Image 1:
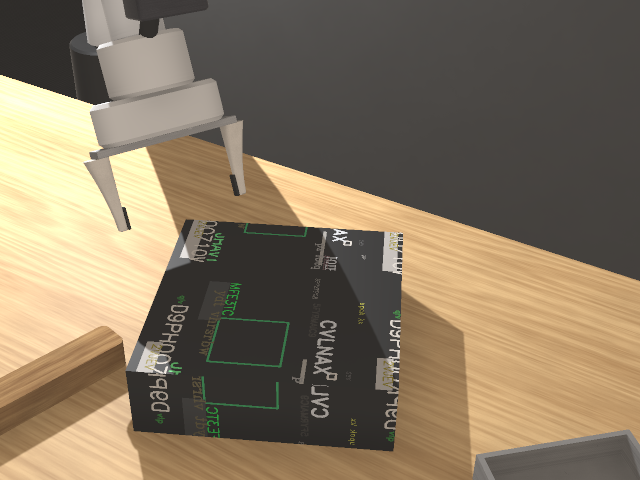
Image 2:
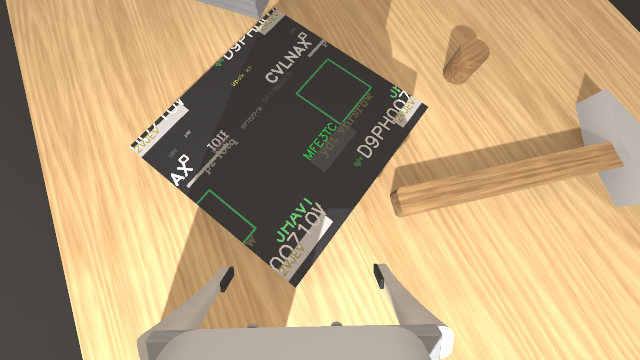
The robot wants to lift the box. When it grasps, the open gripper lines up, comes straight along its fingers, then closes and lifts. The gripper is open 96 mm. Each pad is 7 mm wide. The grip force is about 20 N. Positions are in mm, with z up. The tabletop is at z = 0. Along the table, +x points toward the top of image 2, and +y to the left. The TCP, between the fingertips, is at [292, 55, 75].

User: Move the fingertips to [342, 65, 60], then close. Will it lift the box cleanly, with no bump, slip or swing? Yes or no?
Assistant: No

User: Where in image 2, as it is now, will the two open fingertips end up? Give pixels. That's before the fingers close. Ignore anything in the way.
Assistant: [232, 202] and [352, 200]

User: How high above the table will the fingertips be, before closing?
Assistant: 60 mm
